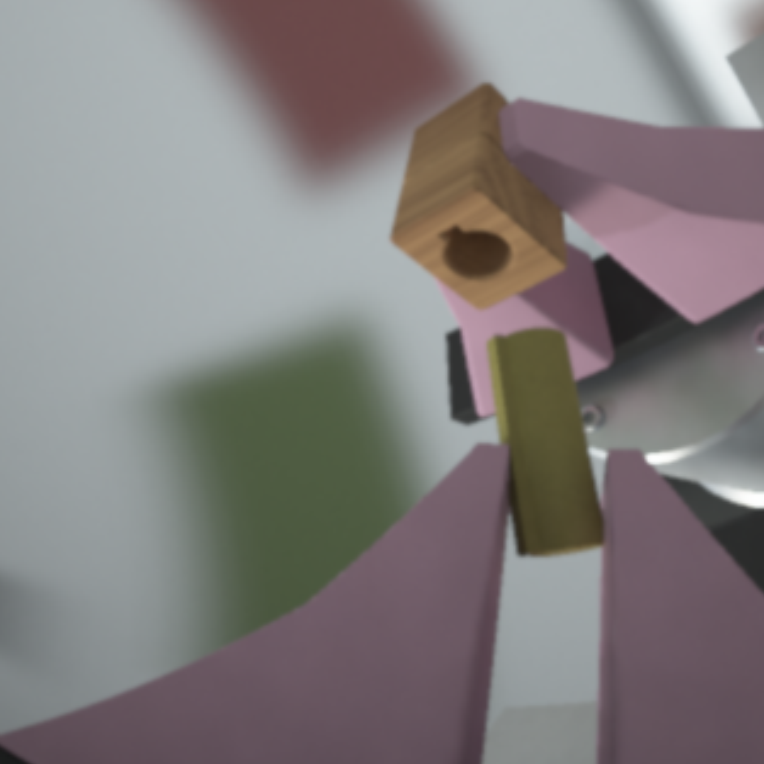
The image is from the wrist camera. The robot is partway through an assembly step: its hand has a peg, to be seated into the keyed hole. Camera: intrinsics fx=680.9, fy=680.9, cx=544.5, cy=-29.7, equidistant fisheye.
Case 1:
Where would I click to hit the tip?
(531, 340)
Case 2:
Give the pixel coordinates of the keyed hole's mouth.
(479, 256)
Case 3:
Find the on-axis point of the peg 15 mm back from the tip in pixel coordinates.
(552, 464)
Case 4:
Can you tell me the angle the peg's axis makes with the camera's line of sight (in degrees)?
68
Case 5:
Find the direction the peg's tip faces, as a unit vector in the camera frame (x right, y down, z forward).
[-0.16, -0.58, 0.80]
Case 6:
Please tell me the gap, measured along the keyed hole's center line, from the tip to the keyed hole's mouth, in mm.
10.2
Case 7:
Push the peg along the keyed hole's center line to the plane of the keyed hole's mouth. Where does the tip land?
(530, 276)
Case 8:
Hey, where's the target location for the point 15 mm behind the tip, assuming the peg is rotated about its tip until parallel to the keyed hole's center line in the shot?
(533, 454)
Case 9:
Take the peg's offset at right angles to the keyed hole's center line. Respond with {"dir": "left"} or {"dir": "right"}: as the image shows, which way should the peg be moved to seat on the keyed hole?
{"dir": "left"}
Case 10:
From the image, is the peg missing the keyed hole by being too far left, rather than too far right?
No
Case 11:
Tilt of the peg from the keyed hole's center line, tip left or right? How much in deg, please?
8° left
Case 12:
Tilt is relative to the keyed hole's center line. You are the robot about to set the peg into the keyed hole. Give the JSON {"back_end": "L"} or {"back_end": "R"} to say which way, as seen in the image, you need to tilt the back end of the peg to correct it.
{"back_end": "L"}
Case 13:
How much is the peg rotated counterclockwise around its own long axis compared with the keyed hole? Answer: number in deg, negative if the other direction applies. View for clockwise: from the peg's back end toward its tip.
+24
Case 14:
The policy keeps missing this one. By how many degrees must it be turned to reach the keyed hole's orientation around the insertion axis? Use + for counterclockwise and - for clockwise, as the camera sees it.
-24°
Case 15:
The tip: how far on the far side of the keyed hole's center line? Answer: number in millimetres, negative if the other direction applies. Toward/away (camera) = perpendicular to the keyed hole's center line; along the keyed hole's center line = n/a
+3.4
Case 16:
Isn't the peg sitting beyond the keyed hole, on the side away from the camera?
Yes
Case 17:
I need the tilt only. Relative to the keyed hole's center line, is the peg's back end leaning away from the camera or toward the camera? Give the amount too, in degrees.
14° away
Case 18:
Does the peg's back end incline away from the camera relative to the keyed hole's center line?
yes
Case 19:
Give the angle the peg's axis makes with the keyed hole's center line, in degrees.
16
